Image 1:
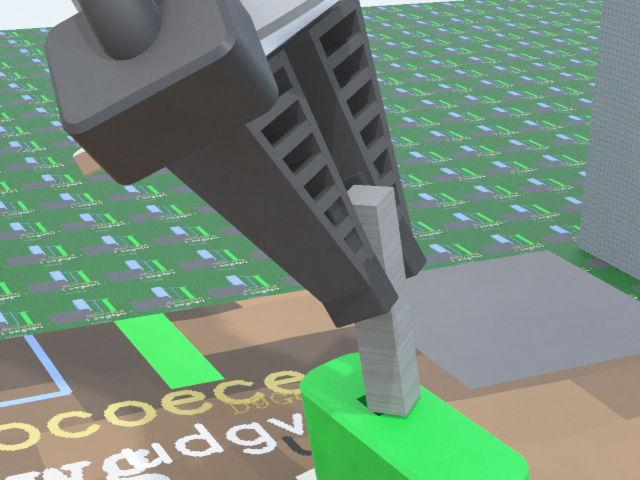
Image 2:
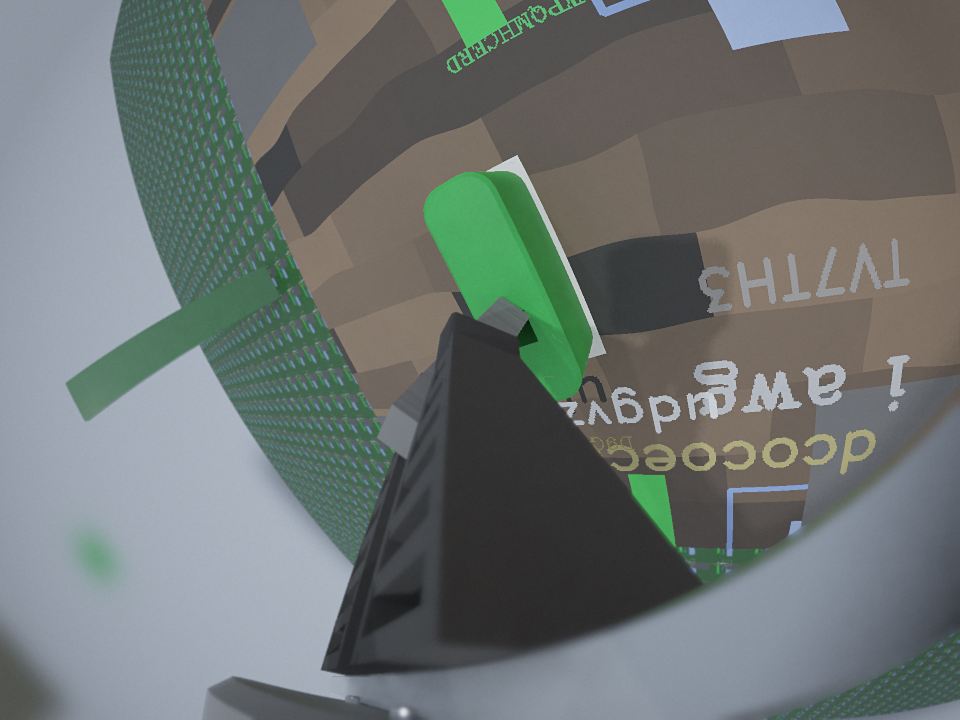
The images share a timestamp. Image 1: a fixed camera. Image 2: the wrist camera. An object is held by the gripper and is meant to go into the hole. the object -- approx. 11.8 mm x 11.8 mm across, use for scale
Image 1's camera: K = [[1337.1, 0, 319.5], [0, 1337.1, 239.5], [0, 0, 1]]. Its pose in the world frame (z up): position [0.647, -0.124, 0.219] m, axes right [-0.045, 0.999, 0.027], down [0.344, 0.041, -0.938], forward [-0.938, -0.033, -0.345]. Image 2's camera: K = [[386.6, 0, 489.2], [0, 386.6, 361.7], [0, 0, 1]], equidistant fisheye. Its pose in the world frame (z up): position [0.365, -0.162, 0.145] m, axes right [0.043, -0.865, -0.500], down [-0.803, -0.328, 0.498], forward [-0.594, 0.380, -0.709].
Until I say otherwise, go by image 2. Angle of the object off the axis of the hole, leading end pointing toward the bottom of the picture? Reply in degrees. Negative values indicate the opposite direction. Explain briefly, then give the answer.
Leading end at [507, 319]
50 mm back along its center line: [442, 396]
If it were straight, that would be at [442, 396]
The difference has a component of 0.0 px toward the top of the picture
At about 3.55 px/mm, that's 0.0 / 3.55 = 0.0 mm
Its tail end leans asin(0.0 / 50) = 0° that way
So: 0

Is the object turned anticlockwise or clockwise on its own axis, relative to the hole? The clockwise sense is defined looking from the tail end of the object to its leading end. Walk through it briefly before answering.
Across its leading end, its midline runs from [492, 309] to [521, 328]
Matched to the hole, that would run from [499, 303] to [514, 334]
So it's rolled about 34° anticlockwise
So: Anticlockwise

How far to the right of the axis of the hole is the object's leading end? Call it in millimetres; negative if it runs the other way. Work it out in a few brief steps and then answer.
Leading end at [507, 319], hole at [515, 331]
Gap along the axis ≈ 1.5 mm
Pushed straight in, it lands at [508, 317]
Its miss has a component of 7.6 px to the left
Scale that way ≈ 2.8 px/mm
Offset = 7.6 / 2.8 = 2.7 mm
So: -2.7

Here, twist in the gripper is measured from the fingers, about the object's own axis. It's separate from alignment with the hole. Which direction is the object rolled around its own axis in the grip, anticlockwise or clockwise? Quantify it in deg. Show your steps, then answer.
Across its leading end, its midline runs from [492, 309] to [521, 328]
Square in the fingers, that would run from [492, 309] to [521, 328]
So it's rolled about 0°
So: 0°

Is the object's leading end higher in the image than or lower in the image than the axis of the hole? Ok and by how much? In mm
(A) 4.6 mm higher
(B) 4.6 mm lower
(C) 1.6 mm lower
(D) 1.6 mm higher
A

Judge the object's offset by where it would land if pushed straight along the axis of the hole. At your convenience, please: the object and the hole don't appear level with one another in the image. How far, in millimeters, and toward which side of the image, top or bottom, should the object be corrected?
Toward the bottom, 4.6 mm
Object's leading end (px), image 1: [394, 402]
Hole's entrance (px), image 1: [384, 399]
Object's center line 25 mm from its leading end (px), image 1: [384, 328]
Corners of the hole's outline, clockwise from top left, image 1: [355, 399], [390, 383], [413, 399], [378, 416]
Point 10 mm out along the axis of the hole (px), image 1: [380, 370]
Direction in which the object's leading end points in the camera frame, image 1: [0.15, 0.89, 0.44]
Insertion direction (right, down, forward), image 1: [0.15, 0.89, 0.44]
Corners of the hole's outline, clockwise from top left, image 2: [493, 320], [523, 309], [538, 341], [508, 351]
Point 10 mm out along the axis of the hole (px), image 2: [506, 342]
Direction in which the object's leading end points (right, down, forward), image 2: [0.34, -0.45, 0.82]
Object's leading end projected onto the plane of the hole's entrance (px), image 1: [395, 406]
